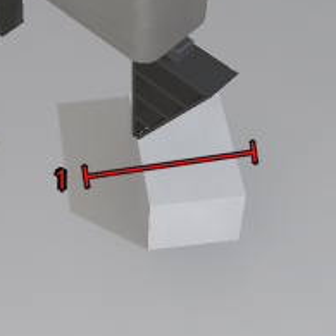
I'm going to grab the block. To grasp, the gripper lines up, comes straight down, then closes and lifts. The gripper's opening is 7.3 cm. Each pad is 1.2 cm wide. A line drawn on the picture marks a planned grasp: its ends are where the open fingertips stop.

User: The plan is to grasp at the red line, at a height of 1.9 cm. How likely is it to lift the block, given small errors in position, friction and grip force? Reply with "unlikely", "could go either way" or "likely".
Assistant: likely
